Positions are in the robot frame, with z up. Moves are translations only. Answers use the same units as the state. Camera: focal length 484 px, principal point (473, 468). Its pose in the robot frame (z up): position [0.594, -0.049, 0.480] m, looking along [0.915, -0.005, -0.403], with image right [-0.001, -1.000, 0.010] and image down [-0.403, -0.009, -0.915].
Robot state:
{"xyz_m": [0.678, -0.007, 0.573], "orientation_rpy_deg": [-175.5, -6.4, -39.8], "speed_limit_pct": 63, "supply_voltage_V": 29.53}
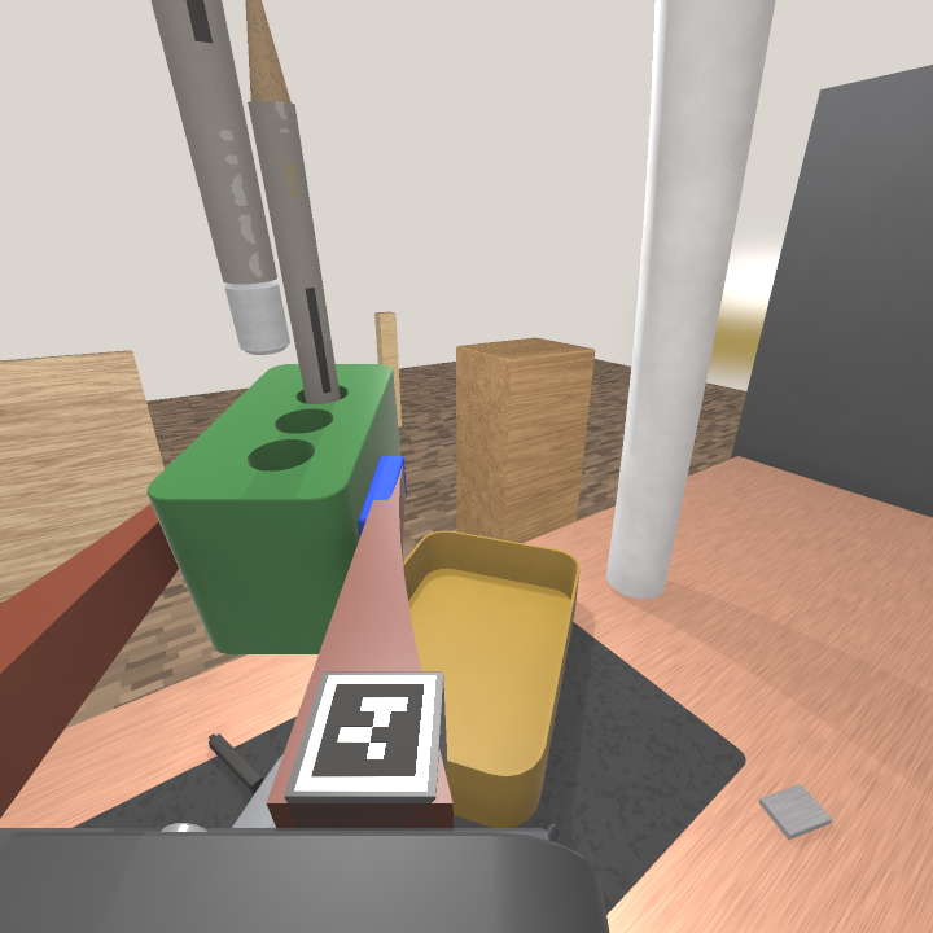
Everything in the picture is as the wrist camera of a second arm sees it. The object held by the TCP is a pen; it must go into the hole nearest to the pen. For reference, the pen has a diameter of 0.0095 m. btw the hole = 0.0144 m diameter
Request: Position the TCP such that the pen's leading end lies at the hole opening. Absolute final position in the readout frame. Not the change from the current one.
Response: [0.680, -0.006, 0.550]
